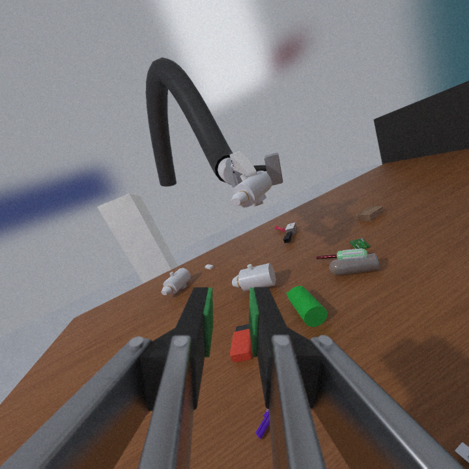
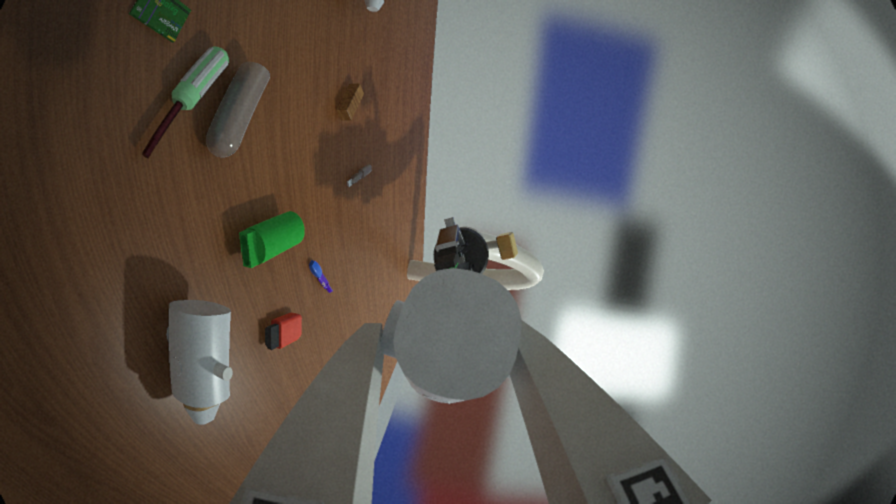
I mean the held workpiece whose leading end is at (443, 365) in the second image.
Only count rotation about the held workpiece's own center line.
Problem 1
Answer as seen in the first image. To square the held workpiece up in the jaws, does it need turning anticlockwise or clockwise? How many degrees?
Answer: Clockwise, 18.7°
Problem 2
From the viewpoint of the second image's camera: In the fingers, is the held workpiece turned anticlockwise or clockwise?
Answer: Clockwise
